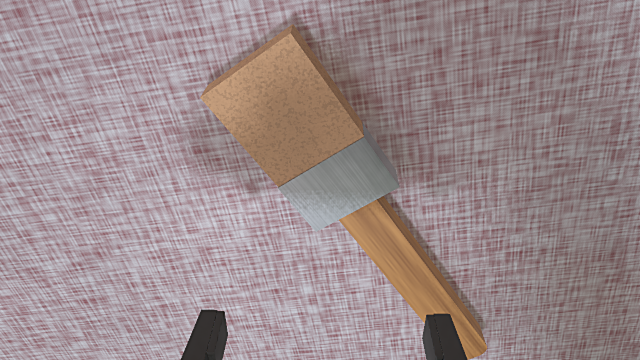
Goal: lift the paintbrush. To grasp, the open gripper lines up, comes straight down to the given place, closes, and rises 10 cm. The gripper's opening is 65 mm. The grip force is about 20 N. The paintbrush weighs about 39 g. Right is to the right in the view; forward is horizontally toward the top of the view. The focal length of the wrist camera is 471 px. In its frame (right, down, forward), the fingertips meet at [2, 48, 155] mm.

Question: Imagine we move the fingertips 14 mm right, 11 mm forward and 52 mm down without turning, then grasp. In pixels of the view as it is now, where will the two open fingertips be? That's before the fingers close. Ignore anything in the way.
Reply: [280, 204] and [439, 206]

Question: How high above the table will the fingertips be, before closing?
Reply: 8 mm

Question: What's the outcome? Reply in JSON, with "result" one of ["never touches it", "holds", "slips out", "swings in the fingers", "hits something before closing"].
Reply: {"result": "holds"}

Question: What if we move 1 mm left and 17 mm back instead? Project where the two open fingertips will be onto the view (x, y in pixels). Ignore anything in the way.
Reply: [227, 355] and [414, 358]

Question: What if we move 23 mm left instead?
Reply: [157, 321] and [353, 324]

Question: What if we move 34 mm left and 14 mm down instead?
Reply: [139, 291] and [321, 294]

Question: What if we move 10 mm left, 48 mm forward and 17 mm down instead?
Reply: [188, 170] and [399, 172]

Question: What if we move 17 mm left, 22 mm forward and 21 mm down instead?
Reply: [180, 229] and [370, 232]

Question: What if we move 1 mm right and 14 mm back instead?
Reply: [233, 350] and [421, 354]

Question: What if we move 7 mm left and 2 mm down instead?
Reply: [206, 316] and [401, 320]
